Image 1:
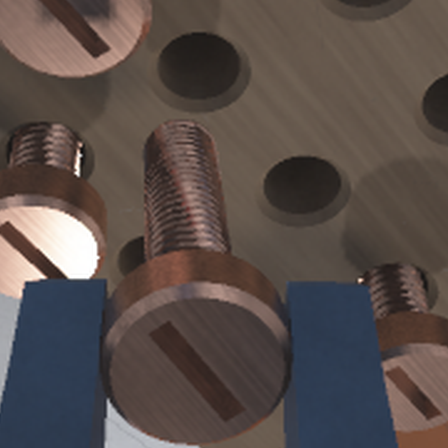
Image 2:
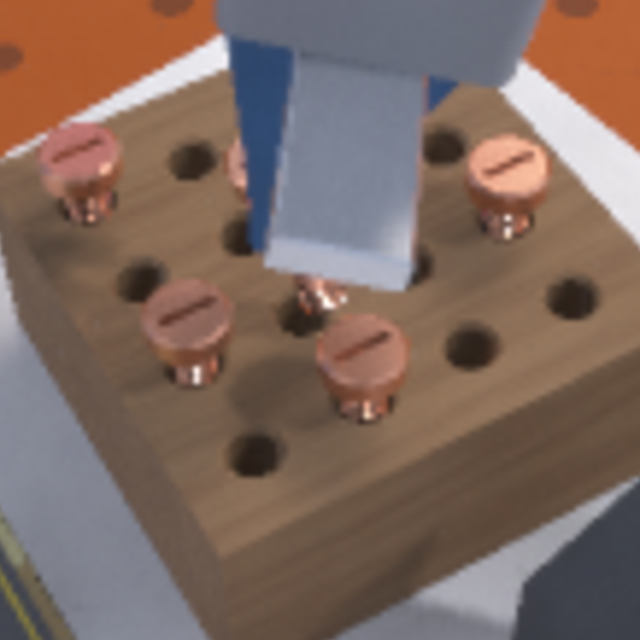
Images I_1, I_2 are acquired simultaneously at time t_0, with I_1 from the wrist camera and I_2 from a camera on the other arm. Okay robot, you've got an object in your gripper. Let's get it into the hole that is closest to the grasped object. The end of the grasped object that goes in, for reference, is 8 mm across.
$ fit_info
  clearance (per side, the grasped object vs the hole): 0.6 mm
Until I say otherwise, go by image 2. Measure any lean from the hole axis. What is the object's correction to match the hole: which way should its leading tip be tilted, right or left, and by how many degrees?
Left, 13 degrees
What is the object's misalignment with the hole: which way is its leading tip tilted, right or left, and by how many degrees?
Right, 13 degrees
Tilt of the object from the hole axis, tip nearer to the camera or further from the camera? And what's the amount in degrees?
Nearer, 3°
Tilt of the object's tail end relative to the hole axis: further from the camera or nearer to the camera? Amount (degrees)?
Further, 3°
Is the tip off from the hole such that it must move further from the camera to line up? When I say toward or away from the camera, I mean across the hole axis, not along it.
Yes
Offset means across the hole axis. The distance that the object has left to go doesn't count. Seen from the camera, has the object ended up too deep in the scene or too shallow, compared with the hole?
Too shallow
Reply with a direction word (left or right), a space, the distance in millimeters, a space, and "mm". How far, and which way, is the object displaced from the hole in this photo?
right 4.3 mm
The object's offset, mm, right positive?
4.3 mm
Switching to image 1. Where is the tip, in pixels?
[180, 150]
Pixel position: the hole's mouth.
[199, 72]
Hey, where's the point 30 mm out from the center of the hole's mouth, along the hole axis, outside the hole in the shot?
[206, 276]
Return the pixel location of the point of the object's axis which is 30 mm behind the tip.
[193, 320]
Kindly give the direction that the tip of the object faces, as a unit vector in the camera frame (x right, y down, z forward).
[-0.05, -0.33, 0.94]
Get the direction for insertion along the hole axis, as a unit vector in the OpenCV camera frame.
[-0.02, -0.53, 0.85]
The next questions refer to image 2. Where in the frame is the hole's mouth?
[301, 312]
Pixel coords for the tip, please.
[324, 296]
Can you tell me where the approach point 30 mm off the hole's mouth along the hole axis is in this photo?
[295, 203]
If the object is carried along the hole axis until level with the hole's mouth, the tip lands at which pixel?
[325, 323]
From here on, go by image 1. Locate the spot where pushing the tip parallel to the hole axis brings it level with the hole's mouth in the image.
[179, 105]
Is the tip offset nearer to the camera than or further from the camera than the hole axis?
Further
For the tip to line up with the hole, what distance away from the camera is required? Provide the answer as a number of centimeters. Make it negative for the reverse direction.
-0.45
